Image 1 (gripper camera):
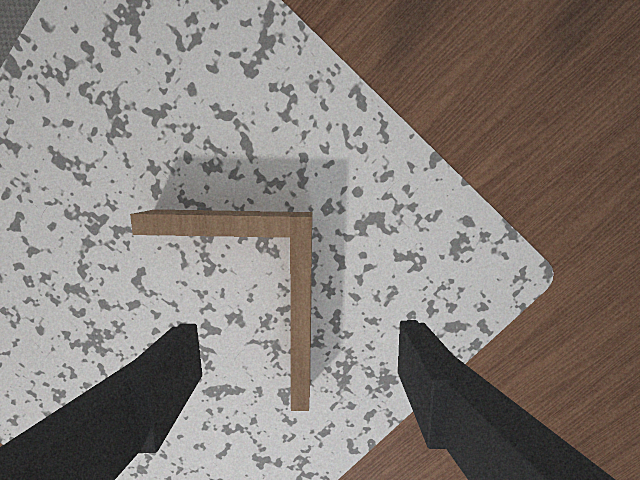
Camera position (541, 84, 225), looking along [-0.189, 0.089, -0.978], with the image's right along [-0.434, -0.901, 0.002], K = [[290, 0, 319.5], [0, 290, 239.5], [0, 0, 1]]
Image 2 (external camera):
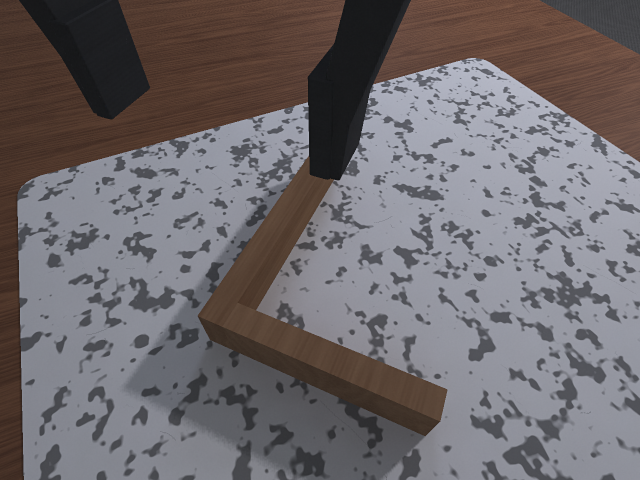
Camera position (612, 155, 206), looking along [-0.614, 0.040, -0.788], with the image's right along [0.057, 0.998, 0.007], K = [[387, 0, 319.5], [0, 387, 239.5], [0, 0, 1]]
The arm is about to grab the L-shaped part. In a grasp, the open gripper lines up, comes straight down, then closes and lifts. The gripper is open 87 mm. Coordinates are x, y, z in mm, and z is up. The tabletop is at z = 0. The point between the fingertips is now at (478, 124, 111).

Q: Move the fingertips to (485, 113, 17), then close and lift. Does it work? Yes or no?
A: Yes
